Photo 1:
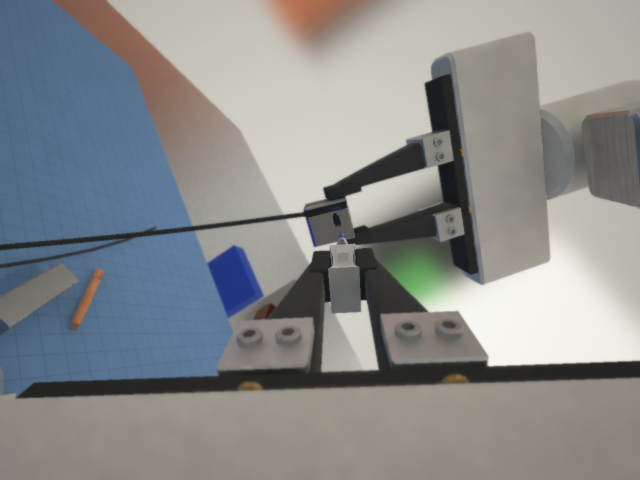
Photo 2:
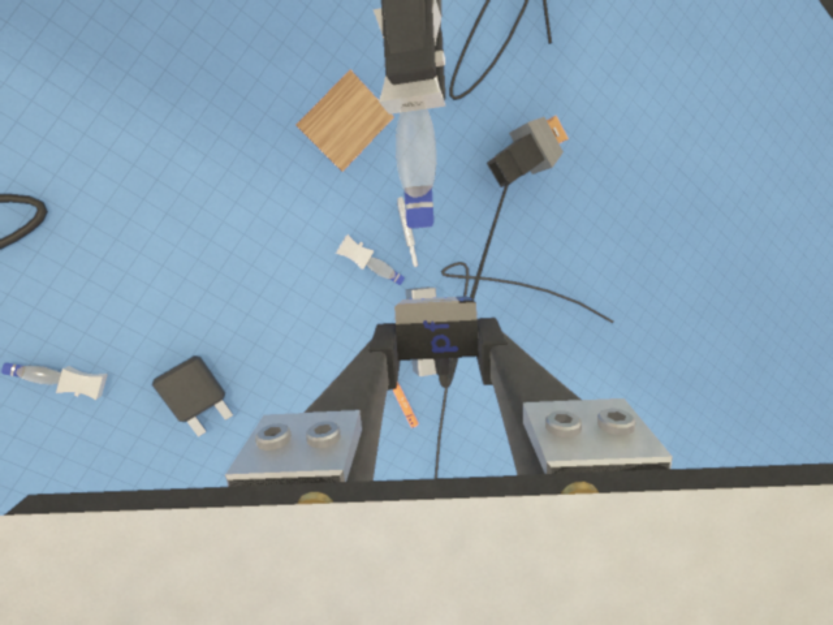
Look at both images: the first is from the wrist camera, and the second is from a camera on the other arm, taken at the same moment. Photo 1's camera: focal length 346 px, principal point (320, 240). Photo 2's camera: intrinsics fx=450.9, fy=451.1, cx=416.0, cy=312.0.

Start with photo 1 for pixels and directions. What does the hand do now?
Roll the held component 10° anticlockwise, as seen from its back end. Move the held component 2.6 mm to the left and 3.7 mm nearer to the camera. Then slide it straight in.
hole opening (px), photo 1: (336, 220)
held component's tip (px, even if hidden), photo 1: (341, 238)
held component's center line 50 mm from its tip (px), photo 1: (344, 280)
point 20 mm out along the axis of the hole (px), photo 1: (336, 230)
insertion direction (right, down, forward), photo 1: [0.05, -0.31, 0.95]
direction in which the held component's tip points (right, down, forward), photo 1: [0.04, -0.31, 0.95]
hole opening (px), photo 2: (438, 300)
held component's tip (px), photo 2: (420, 227)
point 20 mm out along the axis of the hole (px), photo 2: (434, 231)
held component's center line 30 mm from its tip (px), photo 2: (414, 120)
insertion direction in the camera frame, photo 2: [0.06, 0.99, 0.08]
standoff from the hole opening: 21.3 mm
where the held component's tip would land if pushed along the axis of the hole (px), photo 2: (424, 301)
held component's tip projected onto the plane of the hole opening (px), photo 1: (341, 226)
